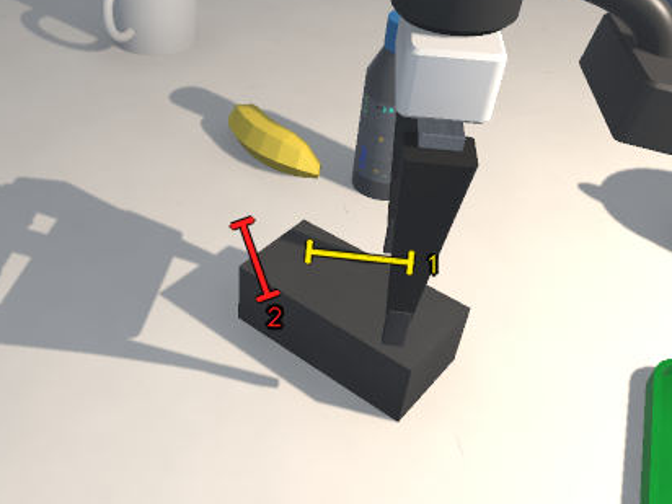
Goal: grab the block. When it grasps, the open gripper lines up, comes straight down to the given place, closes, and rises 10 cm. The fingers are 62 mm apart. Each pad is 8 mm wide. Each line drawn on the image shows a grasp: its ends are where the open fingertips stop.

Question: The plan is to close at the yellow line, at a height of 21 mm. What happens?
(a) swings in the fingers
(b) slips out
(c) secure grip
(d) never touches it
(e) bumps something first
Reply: e
